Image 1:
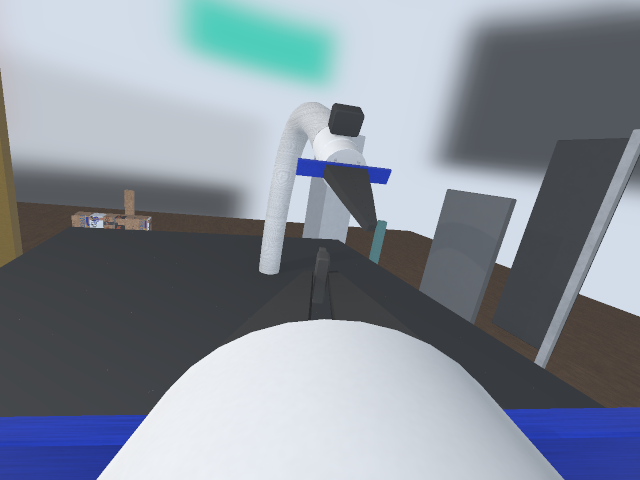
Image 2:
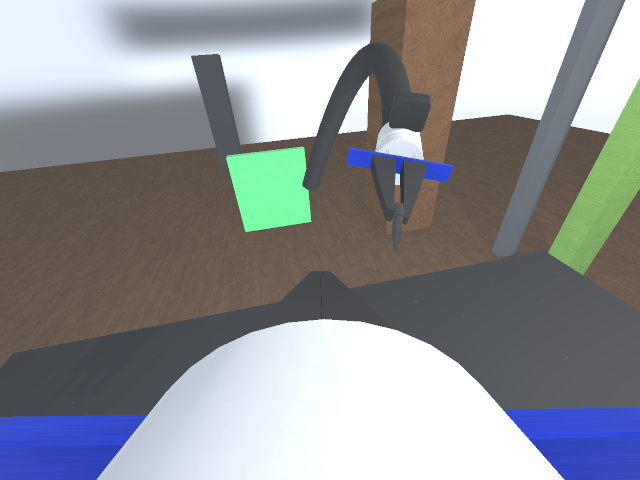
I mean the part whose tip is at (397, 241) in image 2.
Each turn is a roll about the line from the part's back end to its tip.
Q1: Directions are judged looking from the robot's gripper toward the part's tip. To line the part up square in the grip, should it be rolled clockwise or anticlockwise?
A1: Anticlockwise
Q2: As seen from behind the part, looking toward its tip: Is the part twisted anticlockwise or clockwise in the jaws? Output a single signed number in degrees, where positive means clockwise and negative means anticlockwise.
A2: +9.0
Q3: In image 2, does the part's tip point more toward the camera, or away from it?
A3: Toward
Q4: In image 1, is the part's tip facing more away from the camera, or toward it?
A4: Away
